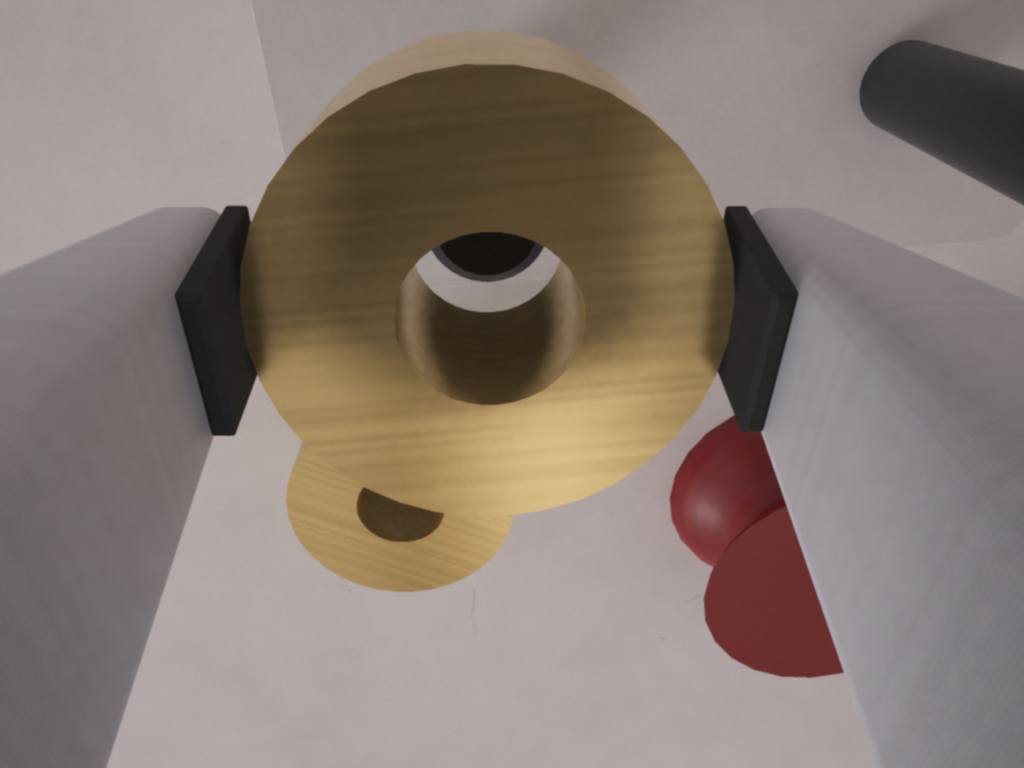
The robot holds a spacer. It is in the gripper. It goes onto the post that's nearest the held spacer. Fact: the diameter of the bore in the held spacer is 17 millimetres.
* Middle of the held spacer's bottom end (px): (486, 242)
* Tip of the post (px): (487, 227)
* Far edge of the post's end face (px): (487, 275)
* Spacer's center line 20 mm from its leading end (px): (490, 319)
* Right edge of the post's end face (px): (538, 226)
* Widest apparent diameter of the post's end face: 103 px
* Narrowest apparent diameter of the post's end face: 99 px
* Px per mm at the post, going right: 8.9
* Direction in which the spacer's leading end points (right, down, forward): [-0.04, -0.50, 0.87]
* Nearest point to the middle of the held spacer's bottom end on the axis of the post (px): (487, 233)
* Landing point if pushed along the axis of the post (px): (486, 236)
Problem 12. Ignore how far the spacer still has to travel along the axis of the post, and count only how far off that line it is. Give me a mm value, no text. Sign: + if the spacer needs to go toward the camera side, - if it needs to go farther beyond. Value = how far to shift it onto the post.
1
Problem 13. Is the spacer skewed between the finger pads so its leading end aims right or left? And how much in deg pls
Left, 1 deg
